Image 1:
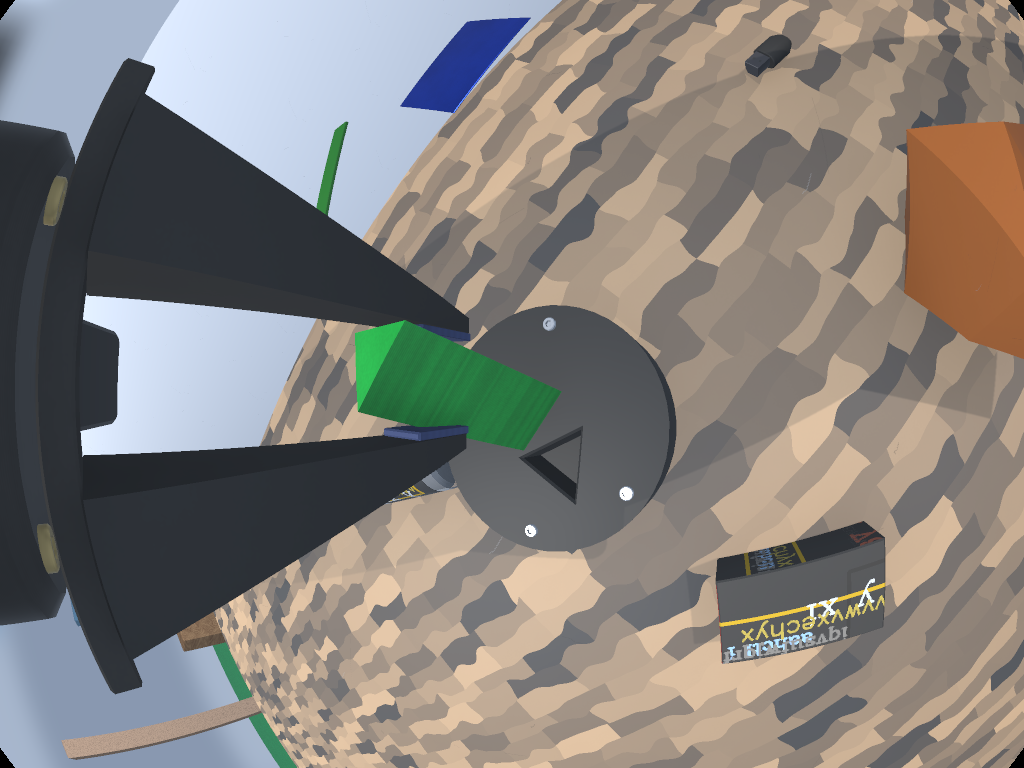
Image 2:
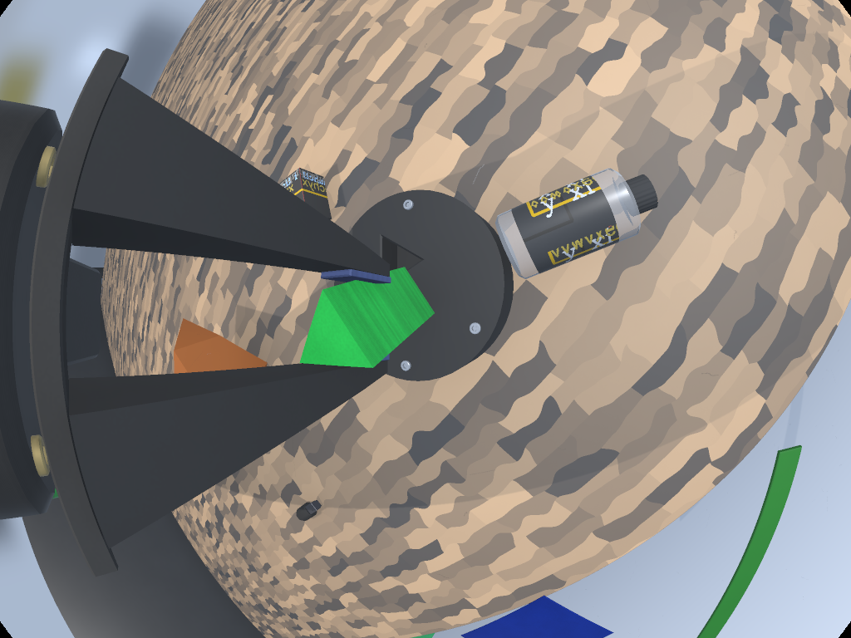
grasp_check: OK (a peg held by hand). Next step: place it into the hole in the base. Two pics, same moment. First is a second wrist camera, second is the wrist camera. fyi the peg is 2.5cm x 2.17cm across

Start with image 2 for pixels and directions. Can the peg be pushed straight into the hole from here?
Not yet. Tilt the peg's tail end 9° toward the top of the picture and 11° away from the viewer, pivoting on its tip. Turn it 29° anticlockwise, as seen from its tail end. Move the peg 17.0 mm toward the top of the picture and 12.2 mm away from the viewer. Then guide it straight in.
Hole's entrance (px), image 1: [558, 463]
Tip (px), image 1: [529, 410]
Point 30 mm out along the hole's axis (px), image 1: [517, 472]
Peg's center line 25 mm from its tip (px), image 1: [482, 394]
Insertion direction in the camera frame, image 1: [0.51, 0.09, 0.86]
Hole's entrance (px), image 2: [393, 261]
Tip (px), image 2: [407, 298]
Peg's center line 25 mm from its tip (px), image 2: [386, 309]
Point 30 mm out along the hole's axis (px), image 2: [355, 254]
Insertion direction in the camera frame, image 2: [0.44, -0.06, 0.90]
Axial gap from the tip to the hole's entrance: 5.0 mm
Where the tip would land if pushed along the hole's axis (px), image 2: [412, 298]
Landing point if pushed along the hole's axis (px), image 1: [536, 411]
